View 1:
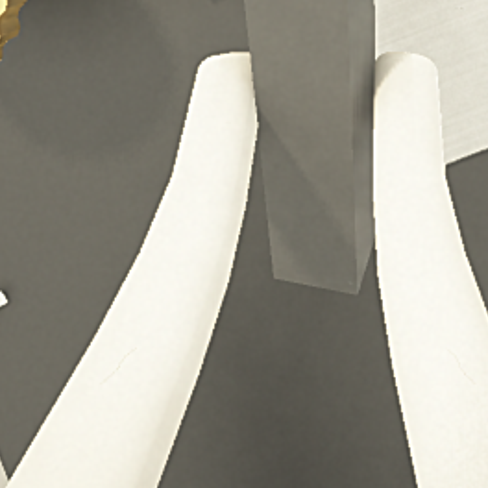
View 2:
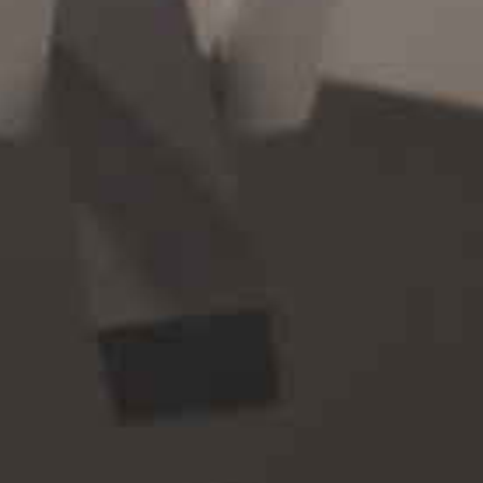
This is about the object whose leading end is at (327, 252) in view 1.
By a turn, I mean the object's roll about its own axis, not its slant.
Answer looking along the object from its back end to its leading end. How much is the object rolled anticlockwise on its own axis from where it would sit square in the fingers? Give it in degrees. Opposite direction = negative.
-13
